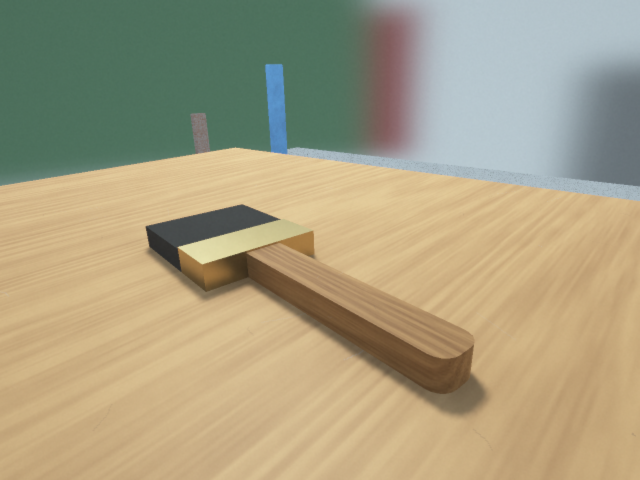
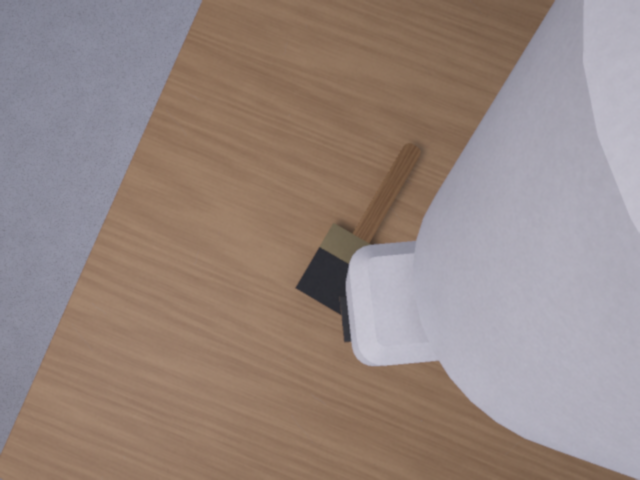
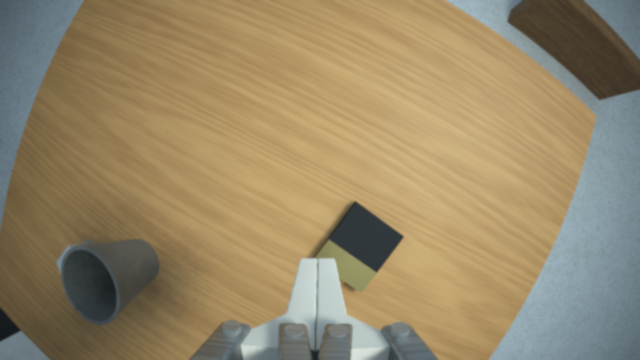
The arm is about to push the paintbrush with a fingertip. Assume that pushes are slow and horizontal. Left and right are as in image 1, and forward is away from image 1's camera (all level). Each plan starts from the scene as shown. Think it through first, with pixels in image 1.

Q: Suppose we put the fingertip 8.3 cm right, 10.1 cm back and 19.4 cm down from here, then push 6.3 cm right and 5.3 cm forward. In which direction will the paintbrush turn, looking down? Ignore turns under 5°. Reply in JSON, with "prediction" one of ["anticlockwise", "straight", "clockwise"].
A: Center of mass: [258, 256]
Path: [286, 441] to [477, 315]
Looking along the push, its line passes 9.6 cm right of the center of mass.
Pushing on the right turns it counterclockwise.
Answer: {"prediction": "anticlockwise"}

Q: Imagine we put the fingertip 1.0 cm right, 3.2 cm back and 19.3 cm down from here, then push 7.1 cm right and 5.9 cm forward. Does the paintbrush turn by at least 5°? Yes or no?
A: Center of mass: [258, 256]
Path: [113, 297] to [301, 238]
Looking along the push, its line passes 0.5 cm left of the center of mass.
Pushing on the left turns it clockwise.
Answer: Yes
